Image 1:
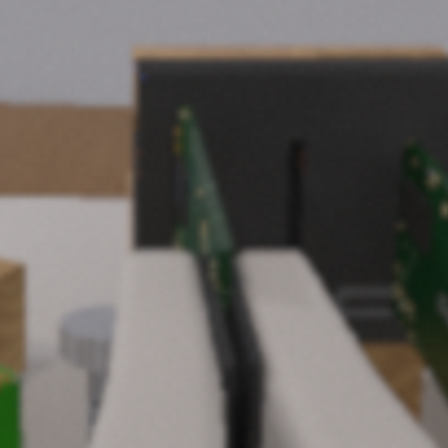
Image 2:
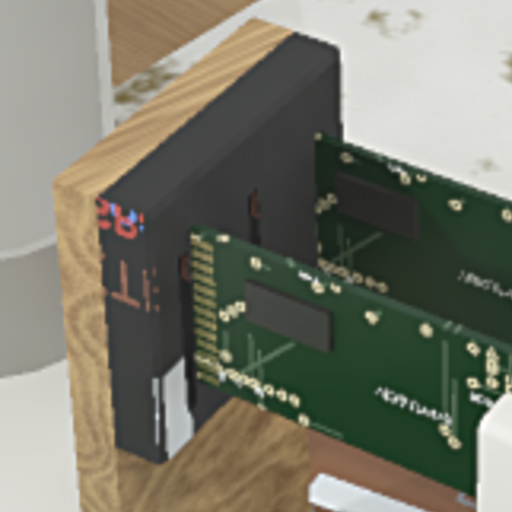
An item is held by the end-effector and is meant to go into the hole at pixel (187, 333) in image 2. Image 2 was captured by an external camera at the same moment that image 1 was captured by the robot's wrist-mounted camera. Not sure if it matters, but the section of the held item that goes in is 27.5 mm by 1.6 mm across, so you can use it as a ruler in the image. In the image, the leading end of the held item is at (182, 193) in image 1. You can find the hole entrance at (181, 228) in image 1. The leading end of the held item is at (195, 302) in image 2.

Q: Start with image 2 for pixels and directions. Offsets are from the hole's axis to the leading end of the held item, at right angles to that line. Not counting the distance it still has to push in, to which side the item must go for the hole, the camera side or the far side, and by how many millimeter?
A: To the far side, 4.4 mm.
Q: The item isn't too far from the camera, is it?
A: No, it isn't.
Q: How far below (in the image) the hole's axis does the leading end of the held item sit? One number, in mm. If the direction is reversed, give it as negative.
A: -4.4
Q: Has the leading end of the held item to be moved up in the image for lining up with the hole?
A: No
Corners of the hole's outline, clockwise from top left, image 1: (174, 139), (191, 139), (186, 314), (171, 314)
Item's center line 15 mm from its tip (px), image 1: (189, 224)
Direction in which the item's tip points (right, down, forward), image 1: [0.00, -0.33, 0.94]
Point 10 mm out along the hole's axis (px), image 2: (245, 356)
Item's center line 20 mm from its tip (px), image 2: (312, 350)
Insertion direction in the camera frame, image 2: [-0.85, -0.26, 0.46]
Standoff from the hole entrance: 1.7 mm
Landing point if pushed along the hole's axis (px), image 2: (185, 298)
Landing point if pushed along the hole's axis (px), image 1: (181, 190)
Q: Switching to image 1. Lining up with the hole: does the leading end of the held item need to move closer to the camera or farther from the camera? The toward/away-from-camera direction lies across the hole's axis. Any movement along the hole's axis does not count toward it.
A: Farther
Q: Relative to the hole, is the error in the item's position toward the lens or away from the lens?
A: Toward the lens
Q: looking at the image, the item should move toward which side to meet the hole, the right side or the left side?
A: the left side
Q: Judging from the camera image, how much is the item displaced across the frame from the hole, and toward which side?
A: 1.4 mm toward the right
